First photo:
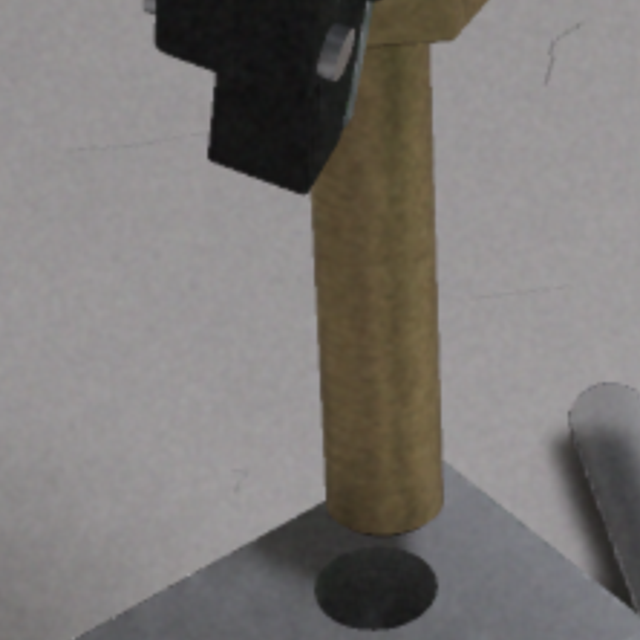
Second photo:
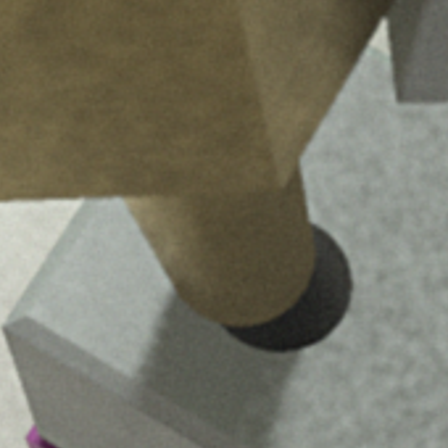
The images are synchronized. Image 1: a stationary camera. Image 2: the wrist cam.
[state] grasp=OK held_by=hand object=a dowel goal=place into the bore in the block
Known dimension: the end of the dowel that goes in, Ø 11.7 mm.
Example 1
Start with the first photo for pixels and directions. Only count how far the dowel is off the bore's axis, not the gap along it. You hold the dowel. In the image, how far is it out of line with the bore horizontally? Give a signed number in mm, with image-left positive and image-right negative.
-1.4 mm

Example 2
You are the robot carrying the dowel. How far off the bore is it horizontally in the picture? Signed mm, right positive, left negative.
+1.4 mm

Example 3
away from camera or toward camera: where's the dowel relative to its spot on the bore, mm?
away from camera, 3.3 mm

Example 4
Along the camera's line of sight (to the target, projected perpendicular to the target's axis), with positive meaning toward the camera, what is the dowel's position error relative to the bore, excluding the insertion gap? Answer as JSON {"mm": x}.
{"mm": -3.3}

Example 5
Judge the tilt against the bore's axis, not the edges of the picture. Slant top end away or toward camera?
toward

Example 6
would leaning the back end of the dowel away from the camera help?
no
